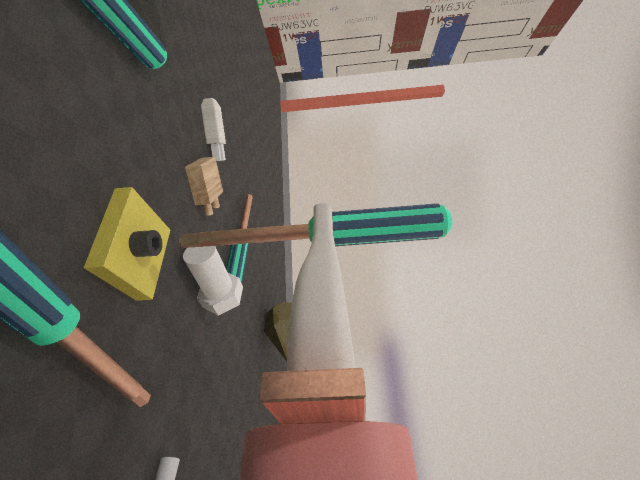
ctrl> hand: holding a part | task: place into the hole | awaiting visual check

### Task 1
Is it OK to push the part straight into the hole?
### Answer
No. Twist the part 14° clockwise, as seen from its tail end. Then push it straight in.

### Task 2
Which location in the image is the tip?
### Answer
(182, 241)

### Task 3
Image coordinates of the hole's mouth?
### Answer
(155, 242)

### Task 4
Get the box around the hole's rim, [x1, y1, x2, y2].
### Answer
[151, 235, 159, 250]

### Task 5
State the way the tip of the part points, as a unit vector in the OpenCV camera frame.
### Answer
[-0.99, 0.07, 0.07]

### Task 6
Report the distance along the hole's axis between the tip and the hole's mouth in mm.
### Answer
14 mm

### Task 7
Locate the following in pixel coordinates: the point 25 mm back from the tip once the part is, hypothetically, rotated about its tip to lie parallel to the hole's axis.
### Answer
(229, 237)
